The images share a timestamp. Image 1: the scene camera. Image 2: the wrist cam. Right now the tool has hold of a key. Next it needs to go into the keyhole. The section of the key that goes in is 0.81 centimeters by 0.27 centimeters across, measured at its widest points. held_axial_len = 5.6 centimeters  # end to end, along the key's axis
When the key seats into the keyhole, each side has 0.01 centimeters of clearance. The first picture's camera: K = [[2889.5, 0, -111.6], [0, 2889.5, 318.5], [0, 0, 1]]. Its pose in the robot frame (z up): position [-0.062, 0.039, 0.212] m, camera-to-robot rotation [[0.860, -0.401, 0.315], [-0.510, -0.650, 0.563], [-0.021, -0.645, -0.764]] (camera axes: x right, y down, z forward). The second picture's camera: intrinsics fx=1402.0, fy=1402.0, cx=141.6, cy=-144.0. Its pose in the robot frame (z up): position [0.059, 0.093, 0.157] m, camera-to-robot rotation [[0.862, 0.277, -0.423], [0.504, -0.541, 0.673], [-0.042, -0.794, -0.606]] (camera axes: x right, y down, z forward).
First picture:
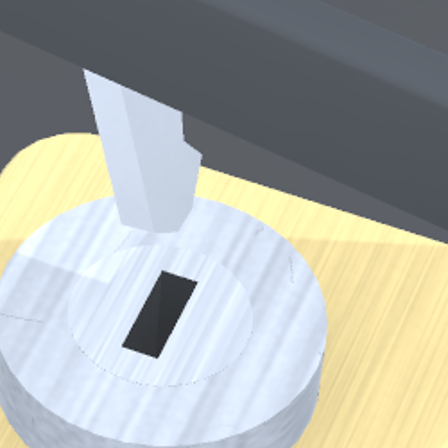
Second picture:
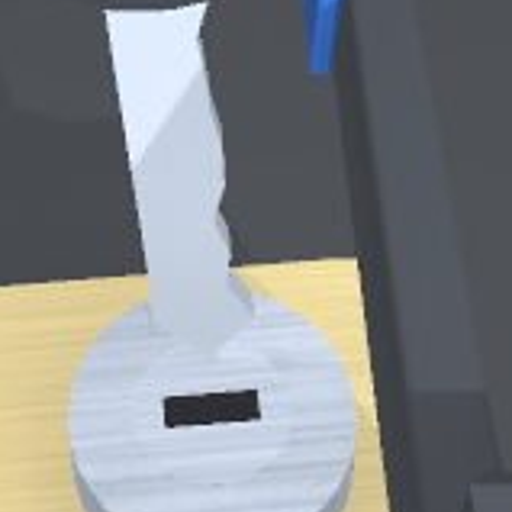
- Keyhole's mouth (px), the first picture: (160, 314)
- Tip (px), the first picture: (168, 216)
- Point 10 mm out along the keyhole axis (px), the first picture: (166, 226)
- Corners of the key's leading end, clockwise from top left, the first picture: (159, 200), (192, 208), (177, 232), (144, 223)
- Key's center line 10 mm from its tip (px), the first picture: (147, 122)
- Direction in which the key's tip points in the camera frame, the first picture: [0.22, 0.64, 0.74]
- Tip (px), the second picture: (209, 334)
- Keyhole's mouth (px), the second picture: (211, 408)
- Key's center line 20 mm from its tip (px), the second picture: (182, 143)
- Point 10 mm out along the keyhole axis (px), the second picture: (210, 342)
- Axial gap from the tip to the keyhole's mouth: 11.3 mm
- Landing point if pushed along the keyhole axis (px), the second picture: (211, 409)
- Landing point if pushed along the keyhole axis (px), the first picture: (160, 315)
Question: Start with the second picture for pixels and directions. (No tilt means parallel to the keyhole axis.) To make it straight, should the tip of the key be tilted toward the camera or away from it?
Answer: The tip should be tilted 11° away from the camera.
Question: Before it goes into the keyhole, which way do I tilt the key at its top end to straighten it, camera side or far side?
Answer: Camera side
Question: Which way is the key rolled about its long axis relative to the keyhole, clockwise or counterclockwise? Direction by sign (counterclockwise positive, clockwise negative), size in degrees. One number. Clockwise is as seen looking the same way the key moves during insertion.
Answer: -4
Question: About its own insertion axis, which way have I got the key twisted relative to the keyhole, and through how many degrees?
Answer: Clockwise, through 4 degrees.
